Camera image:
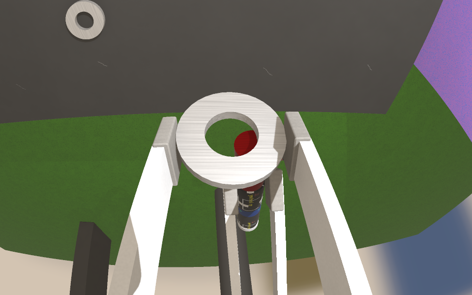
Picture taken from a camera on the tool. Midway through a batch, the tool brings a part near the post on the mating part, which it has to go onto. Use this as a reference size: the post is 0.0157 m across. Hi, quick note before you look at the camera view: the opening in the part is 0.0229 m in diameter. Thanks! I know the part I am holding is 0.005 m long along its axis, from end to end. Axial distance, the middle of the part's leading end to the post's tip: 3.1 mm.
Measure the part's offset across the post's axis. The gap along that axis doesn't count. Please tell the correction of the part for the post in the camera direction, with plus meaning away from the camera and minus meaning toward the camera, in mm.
-0.9 mm
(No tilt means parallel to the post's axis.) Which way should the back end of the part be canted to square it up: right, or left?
It should be canted left.
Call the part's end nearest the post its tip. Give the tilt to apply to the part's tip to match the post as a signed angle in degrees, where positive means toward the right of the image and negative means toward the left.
+6°
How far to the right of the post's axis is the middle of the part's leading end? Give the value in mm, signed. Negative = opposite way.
-9.0
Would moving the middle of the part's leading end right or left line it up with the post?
right
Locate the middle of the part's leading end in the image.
(231,139)
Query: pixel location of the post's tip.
(251,144)
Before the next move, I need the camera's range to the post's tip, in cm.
11.7 cm
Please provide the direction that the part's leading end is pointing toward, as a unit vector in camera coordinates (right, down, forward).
[-0.08, 0.52, 0.85]
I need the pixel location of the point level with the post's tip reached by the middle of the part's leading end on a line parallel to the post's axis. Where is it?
(231,143)
